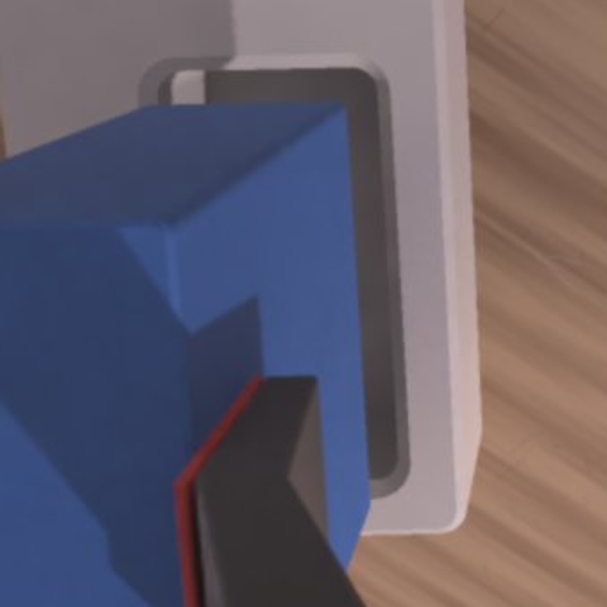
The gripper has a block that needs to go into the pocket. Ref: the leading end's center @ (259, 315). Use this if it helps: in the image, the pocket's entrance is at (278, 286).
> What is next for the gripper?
It's lined up and straight, so slide it straight in.
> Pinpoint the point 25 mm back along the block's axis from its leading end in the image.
(204, 381)
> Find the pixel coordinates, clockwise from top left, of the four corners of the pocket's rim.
(150, 73), (373, 67), (397, 485), (188, 490)
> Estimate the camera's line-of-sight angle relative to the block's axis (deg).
21
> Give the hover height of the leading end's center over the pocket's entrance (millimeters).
11.4
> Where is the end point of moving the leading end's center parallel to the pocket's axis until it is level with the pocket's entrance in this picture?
(279, 292)
